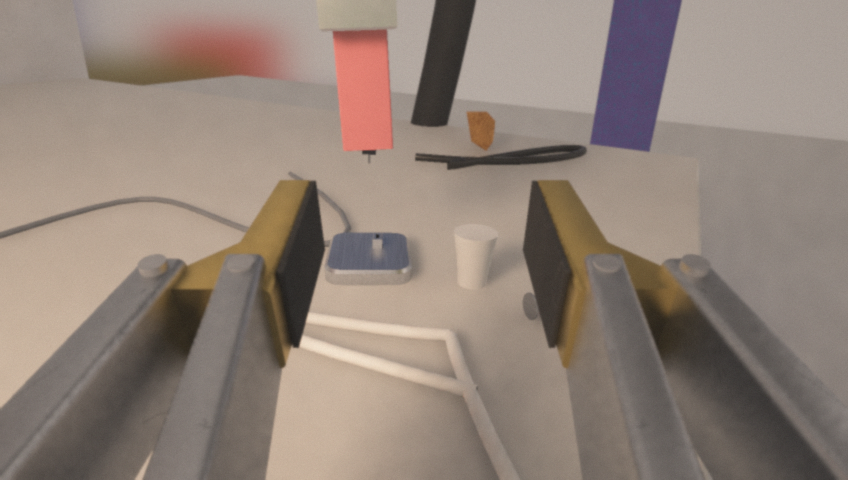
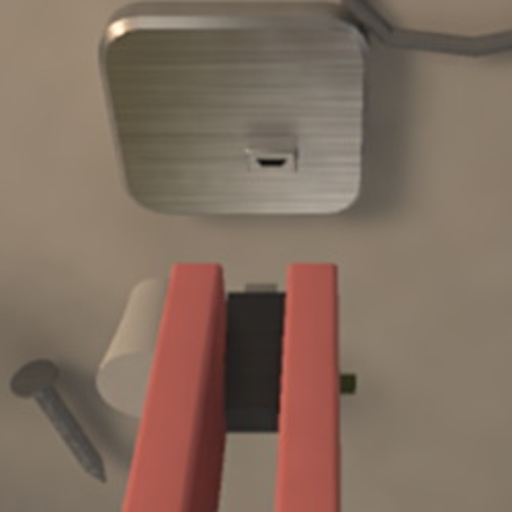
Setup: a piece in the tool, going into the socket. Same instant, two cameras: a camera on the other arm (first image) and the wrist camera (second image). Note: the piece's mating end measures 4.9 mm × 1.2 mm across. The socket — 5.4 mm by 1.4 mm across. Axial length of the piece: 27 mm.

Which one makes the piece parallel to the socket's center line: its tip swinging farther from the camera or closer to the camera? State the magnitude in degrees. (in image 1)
0 deg
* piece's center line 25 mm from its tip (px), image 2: (252, 409)
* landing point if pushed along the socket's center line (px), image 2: (272, 143)
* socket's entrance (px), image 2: (271, 162)
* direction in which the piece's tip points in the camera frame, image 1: [-0.04, 0.92, 0.40]
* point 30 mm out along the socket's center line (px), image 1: (377, 180)
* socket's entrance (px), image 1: (377, 236)
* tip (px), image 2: (261, 286)
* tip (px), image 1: (369, 162)

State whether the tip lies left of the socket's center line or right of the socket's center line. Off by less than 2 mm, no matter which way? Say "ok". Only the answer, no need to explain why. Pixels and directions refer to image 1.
left

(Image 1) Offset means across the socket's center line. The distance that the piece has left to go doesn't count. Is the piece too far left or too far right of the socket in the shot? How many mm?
Left, 4.1 mm
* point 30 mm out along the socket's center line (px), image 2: (264, 267)

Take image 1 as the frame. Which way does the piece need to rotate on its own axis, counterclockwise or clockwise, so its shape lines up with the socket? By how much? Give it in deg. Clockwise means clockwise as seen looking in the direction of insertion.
0 deg
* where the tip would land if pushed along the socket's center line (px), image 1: (369, 235)

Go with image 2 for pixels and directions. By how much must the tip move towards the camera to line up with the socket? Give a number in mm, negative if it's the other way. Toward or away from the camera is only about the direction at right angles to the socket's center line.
-4.1

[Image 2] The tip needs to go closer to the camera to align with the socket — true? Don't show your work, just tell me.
no
